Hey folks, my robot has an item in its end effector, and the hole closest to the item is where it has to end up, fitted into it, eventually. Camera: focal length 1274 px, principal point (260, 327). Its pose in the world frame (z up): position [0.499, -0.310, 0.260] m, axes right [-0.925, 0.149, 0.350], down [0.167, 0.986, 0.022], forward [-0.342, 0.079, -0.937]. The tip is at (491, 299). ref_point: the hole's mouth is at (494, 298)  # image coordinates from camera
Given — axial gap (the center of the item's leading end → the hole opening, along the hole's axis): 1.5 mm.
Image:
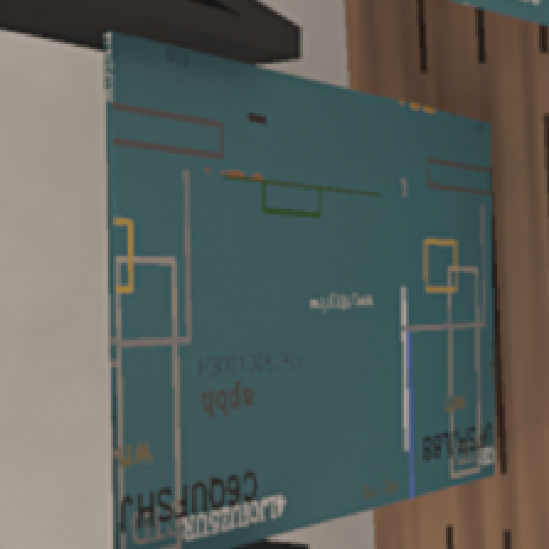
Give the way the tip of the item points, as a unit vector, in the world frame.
[-0.82, 0.13, -0.56]
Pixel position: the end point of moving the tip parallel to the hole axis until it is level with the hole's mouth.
(495, 299)
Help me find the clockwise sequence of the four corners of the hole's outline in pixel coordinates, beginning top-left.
(481, 128), (489, 127), (507, 467), (499, 467)
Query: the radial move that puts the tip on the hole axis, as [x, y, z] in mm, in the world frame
[0.1, 0.0, -0.1]
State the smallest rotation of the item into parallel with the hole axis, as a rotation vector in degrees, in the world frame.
[-1, 3, 2]
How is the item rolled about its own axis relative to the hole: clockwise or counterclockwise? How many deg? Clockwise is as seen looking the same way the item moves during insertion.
Clockwise, 1 degree
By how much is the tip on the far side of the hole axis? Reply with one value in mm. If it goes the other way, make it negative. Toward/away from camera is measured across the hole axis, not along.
-0.2
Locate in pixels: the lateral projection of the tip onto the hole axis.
(490, 299)
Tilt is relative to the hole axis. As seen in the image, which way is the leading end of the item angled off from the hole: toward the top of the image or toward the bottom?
bottom
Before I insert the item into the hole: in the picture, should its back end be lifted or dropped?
Dropped
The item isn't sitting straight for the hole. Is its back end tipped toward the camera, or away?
Toward
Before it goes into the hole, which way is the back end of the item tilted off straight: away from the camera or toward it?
The back end is tilted 3° toward the camera.
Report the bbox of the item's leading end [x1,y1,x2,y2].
[486, 132, 495, 466]
